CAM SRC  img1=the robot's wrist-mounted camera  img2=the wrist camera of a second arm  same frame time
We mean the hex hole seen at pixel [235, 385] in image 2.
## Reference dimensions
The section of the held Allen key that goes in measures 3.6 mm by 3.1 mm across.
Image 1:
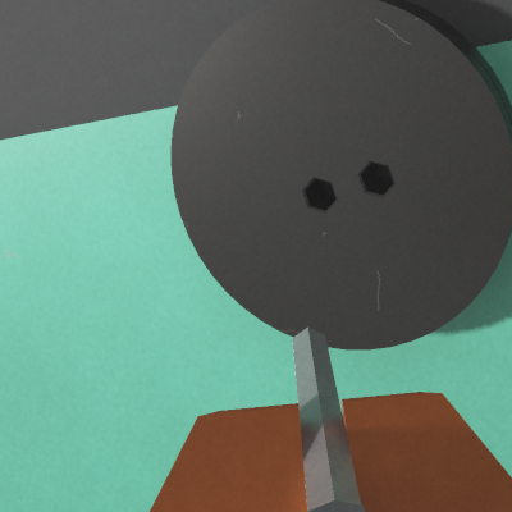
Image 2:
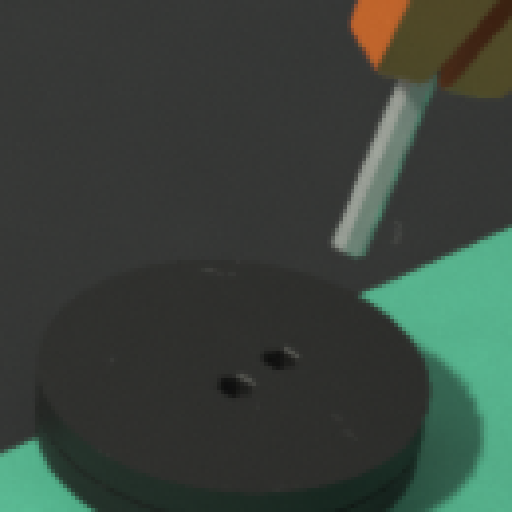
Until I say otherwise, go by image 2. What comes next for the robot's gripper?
Tilt the held Allen key's rear end 14° left and 19° toward the camera, pivoting on its tip. Roll it 15° counterclockwise, as seen from its rear end. Move the held Allen key 9 mm left and 4 mm away from the camera. Then slide it straight in.
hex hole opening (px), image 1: (319, 195)
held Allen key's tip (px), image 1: (309, 345)
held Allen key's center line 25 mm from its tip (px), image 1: (328, 473)
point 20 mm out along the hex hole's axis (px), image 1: (252, 251)
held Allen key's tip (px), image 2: (347, 251)
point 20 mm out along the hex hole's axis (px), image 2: (254, 223)
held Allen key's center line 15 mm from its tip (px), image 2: (407, 105)
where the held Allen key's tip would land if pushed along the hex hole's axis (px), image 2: (321, 416)
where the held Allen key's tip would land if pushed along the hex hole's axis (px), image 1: (367, 269)
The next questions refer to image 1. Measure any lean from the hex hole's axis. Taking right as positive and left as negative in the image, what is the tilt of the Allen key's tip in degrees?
-22°
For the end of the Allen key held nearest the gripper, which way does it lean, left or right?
right
